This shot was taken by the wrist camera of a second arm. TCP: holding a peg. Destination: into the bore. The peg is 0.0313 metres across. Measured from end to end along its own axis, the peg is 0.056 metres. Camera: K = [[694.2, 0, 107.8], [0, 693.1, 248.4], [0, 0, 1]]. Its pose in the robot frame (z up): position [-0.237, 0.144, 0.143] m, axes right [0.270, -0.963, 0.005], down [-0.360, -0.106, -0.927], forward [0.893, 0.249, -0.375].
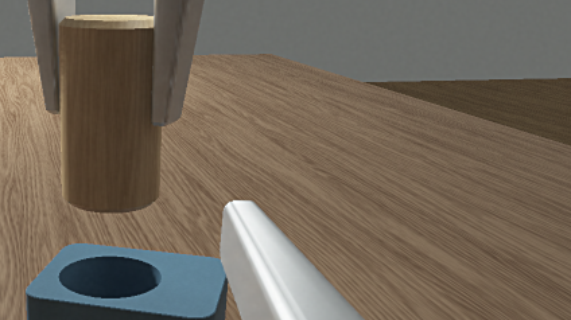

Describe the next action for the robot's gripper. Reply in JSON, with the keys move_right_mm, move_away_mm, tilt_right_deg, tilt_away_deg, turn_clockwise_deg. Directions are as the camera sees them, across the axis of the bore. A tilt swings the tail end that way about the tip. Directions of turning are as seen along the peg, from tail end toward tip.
{"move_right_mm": 0.0, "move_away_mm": 0.0, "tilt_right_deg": 0, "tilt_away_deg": 0, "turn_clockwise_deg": 0}
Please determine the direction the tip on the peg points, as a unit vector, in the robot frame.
[0.00, 0.00, -1.00]
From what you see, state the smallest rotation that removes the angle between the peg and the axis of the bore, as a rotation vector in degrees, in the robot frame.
[0, 0, 0]
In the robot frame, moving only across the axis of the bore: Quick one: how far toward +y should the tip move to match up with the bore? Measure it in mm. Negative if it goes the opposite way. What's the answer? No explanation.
0.0
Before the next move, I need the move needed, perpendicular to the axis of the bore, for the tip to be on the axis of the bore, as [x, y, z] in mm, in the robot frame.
[0.0, 0.0, 0.0]
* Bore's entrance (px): (110,275)
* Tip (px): (110,199)
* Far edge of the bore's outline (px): (110,256)
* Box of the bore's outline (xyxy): [58, 256, 161, 298]
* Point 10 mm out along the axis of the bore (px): (110,248)
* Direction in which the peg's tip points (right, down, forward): [0.00, 0.93, 0.37]
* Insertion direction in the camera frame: [0.00, 0.93, 0.37]
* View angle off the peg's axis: 72°
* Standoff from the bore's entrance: 27.0 mm
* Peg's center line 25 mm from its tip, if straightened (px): (111,122)
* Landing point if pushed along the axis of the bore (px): (110,275)
